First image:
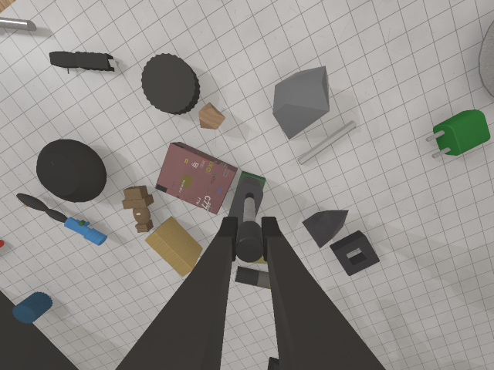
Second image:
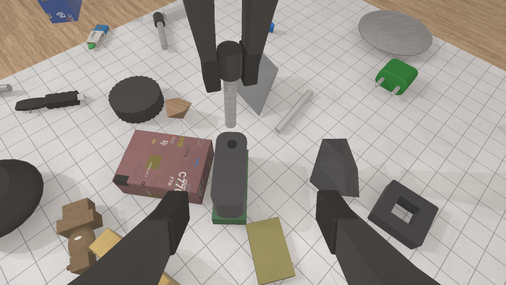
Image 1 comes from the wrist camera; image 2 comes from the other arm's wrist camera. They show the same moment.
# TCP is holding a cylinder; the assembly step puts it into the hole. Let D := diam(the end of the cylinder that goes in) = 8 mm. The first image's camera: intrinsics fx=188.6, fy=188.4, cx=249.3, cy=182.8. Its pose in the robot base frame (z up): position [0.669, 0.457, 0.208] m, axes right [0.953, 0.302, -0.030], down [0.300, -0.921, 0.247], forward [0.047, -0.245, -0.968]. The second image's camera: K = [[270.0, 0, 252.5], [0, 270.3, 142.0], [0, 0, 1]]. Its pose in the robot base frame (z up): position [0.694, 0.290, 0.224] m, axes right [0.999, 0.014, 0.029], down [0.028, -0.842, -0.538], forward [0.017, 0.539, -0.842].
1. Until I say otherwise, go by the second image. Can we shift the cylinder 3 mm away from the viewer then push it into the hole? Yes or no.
No. That move goes the wrong way. Move the cylinder 3 mm toward the viewer. Then push it straight in.
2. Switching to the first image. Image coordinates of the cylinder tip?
[249, 202]
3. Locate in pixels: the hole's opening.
[249, 196]
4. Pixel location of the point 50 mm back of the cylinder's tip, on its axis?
[249, 233]
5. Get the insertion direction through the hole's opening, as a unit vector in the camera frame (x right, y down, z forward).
[0.03, -0.25, 0.97]
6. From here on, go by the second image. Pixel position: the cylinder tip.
[230, 123]
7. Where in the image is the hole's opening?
[232, 144]
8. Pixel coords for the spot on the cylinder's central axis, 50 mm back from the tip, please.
[229, 71]
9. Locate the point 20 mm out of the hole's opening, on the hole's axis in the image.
[231, 129]
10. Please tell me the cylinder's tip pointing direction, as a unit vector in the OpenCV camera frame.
[-0.06, 0.55, 0.84]
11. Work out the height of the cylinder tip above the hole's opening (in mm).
23 mm
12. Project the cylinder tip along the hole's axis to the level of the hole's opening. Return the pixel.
[231, 140]
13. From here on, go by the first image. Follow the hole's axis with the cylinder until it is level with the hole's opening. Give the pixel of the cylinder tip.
[250, 193]
